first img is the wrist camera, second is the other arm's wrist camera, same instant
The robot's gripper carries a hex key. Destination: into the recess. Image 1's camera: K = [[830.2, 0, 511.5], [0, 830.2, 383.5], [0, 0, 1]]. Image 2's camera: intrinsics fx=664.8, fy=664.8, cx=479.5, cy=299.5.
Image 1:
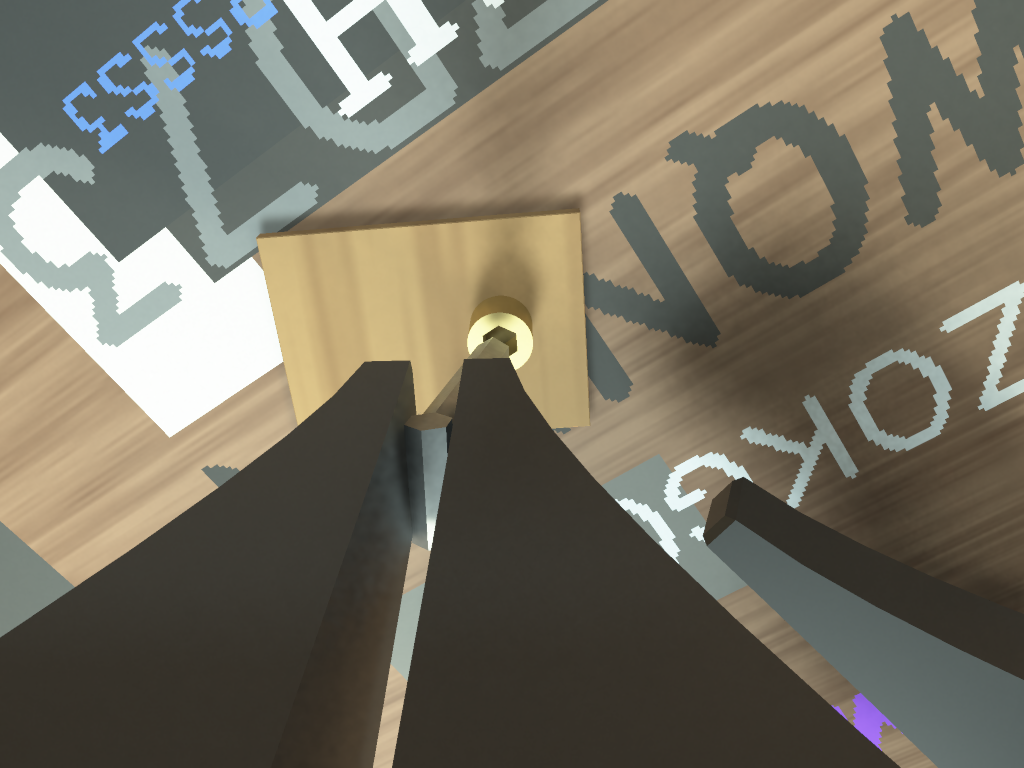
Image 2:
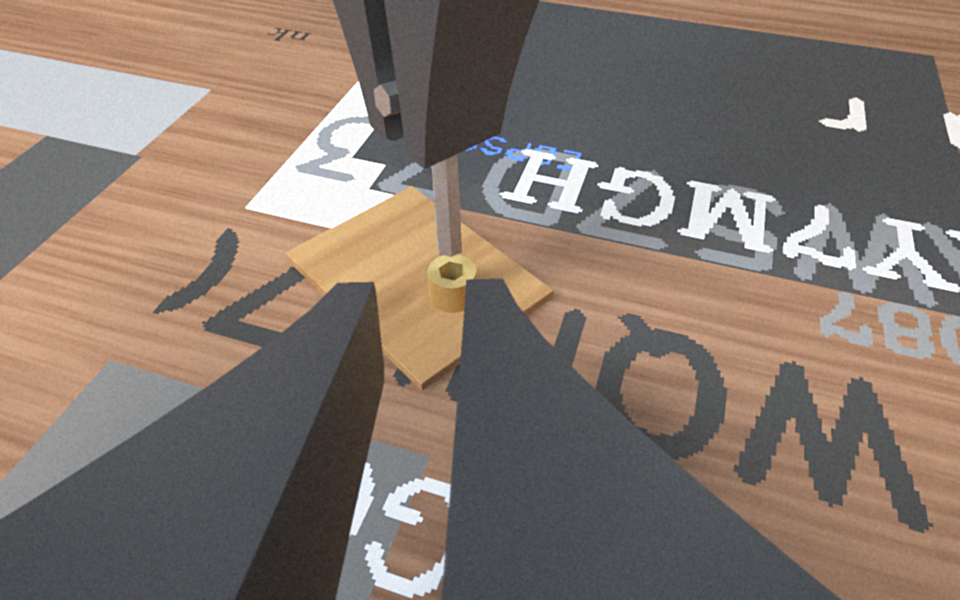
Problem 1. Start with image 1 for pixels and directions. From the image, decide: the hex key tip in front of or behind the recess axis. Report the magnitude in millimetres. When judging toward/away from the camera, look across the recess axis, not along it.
in front, 0.3 mm
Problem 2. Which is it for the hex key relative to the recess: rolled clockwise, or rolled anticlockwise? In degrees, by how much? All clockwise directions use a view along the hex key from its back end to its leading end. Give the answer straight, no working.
clockwise, 3.0 deg
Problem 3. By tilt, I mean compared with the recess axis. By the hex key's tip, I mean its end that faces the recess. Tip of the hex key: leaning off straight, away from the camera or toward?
Away
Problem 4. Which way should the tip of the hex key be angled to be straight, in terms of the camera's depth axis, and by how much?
Toward the camera, 5.6°
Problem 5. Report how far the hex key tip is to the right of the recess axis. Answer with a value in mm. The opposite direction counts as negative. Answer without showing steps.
-0.8
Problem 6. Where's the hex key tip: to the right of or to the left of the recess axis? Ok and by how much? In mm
left, 0.8 mm
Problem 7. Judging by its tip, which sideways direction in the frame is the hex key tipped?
Right
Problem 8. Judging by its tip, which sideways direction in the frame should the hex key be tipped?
Left
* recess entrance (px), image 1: (500, 343)
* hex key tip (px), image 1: (494, 354)
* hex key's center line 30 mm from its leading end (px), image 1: (437, 433)
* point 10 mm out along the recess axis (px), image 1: (498, 371)
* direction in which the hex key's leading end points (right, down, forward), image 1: [0.19, -0.33, 0.93]
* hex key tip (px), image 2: (449, 251)
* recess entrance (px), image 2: (451, 270)
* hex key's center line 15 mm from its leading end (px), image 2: (445, 182)
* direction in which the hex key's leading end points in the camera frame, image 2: [0.03, 0.82, 0.58]
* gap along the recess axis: 4.7 mm
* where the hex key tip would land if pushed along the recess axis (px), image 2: (450, 268)
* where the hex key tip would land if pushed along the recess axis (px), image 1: (494, 341)
